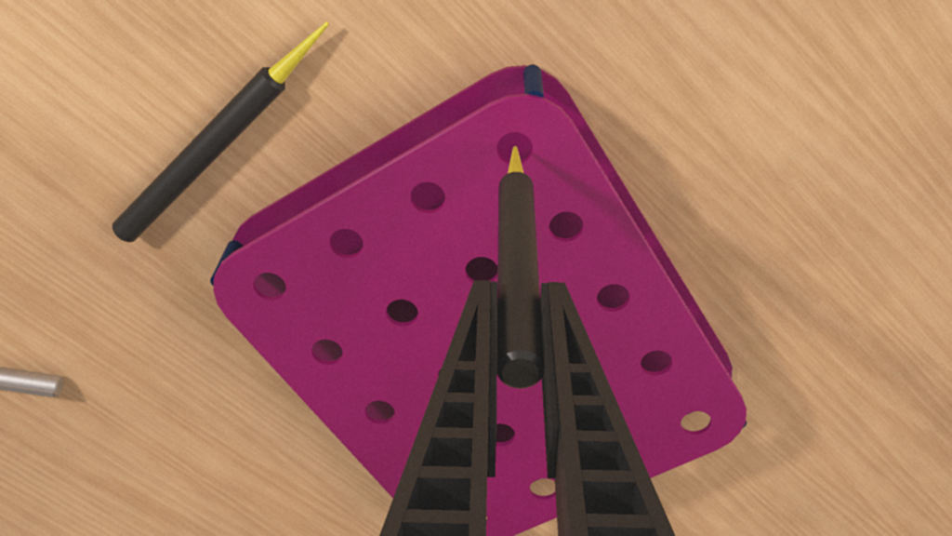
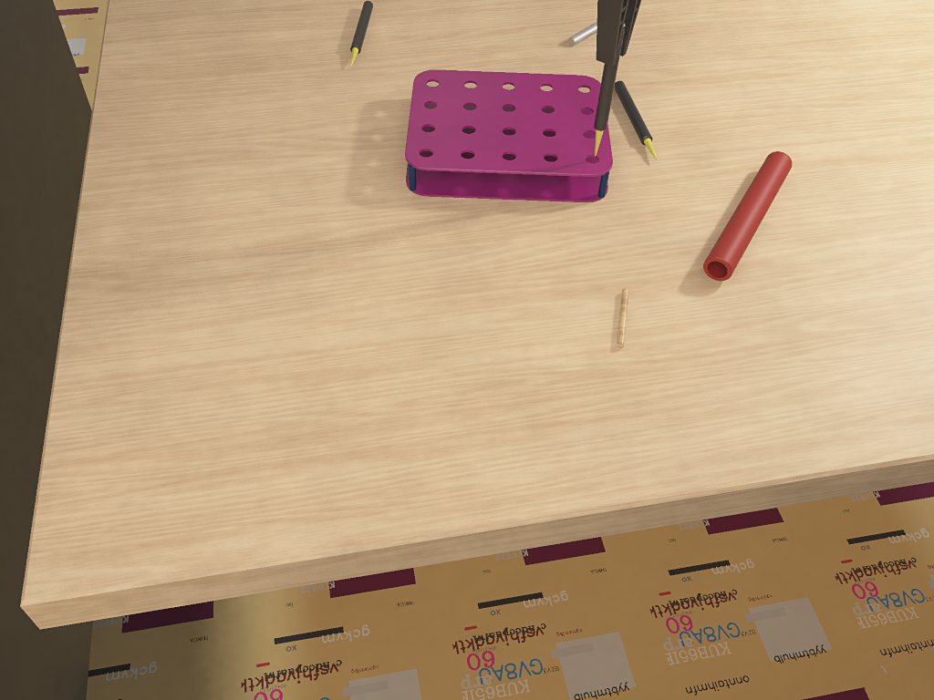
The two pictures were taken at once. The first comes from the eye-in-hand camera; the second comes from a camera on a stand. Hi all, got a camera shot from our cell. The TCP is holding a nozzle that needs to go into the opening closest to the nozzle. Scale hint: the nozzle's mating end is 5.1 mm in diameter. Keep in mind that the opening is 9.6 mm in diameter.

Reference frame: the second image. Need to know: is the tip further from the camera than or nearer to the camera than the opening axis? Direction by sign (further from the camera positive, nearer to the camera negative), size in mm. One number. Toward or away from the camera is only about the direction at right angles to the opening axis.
-0.7
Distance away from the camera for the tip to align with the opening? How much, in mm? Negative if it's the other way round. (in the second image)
0.7
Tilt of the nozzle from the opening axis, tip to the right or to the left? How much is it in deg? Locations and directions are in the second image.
0°
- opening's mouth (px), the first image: (514, 148)
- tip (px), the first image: (515, 148)
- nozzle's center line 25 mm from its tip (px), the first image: (516, 191)
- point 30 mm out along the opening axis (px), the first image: (516, 201)
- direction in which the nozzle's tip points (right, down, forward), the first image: [0.03, -0.52, 0.86]
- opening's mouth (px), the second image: (592, 159)
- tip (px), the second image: (595, 155)
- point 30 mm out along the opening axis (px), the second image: (598, 121)
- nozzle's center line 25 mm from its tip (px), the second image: (600, 123)
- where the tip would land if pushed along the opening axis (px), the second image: (594, 160)
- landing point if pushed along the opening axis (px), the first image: (514, 142)
